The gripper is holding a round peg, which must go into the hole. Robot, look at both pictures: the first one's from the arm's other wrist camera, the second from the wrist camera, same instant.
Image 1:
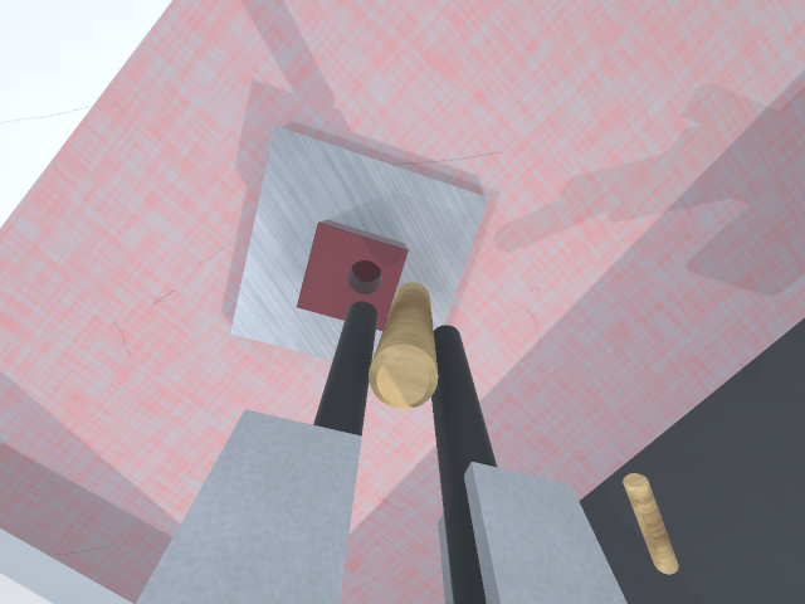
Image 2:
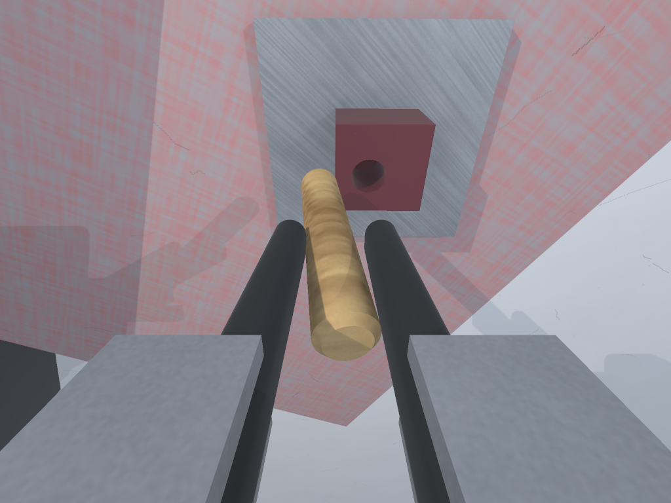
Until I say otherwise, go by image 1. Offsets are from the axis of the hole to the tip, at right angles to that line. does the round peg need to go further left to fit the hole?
yes
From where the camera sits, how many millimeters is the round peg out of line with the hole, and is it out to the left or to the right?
21 mm, to the right
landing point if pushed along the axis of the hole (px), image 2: (320, 174)
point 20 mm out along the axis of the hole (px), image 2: (373, 195)
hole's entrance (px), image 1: (365, 277)
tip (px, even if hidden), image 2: (319, 184)
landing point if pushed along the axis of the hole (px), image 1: (410, 292)
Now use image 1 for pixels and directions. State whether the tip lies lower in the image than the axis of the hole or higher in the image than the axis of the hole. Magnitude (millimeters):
8 mm lower
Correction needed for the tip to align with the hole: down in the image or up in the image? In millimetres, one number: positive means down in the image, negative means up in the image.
-8
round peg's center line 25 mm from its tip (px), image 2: (324, 211)
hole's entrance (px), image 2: (368, 176)
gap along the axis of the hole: 11 mm
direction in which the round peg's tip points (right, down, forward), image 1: [0.05, -0.22, 0.98]
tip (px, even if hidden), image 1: (412, 298)
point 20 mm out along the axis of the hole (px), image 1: (362, 286)
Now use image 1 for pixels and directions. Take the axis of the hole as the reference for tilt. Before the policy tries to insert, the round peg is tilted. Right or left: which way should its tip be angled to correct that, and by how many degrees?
Left, 6.4 degrees
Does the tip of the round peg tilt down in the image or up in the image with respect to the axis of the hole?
down
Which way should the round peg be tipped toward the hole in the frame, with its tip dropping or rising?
rising
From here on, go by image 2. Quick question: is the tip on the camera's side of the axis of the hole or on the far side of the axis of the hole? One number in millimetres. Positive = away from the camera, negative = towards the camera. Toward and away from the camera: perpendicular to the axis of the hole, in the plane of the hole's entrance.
-3
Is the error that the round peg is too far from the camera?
No
